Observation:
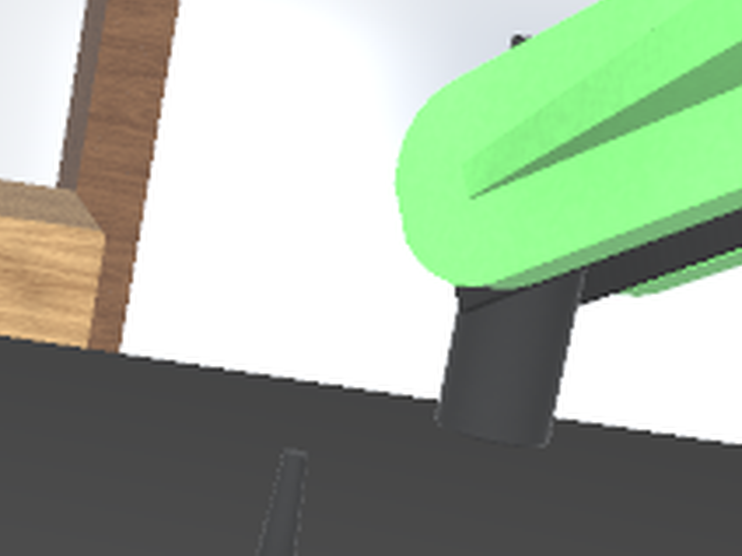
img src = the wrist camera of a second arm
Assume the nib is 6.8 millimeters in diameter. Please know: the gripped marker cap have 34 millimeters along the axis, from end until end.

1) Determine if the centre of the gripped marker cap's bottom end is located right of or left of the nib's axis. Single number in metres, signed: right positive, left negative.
0.016
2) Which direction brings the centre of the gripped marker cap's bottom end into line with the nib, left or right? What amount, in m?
left, 0.016 m
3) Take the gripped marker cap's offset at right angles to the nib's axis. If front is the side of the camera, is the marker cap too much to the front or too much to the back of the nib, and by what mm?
Too much to the back, 11 mm.
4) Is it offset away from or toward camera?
Away
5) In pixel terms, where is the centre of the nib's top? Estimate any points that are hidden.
(295, 452)
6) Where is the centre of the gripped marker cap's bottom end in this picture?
(490, 432)
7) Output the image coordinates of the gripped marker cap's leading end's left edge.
(433, 421)
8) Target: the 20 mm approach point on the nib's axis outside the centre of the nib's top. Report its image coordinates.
(339, 220)
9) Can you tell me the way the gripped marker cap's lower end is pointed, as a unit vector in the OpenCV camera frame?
[-0.16, 0.97, 0.17]
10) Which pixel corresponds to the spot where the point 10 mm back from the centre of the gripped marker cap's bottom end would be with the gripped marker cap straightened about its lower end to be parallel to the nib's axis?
(513, 323)
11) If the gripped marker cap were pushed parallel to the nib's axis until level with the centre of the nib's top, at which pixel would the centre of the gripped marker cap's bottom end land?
(484, 464)
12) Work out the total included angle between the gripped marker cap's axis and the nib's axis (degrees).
0 deg
